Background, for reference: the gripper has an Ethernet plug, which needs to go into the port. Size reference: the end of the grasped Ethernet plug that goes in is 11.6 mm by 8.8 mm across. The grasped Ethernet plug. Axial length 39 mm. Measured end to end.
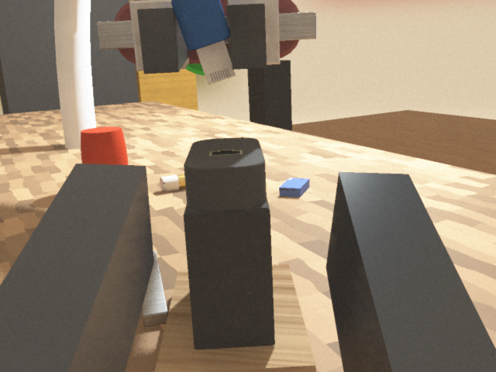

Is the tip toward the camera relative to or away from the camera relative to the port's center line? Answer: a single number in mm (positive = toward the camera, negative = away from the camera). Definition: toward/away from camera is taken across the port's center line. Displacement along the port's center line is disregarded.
0
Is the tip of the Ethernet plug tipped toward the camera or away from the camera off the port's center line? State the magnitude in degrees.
Away, 9°
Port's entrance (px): [225, 152]
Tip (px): [221, 78]
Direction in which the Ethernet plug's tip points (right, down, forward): [0.30, 0.87, 0.40]
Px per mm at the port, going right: 2.4
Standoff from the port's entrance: 31 mm
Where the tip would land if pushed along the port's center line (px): [226, 152]
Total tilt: 18°
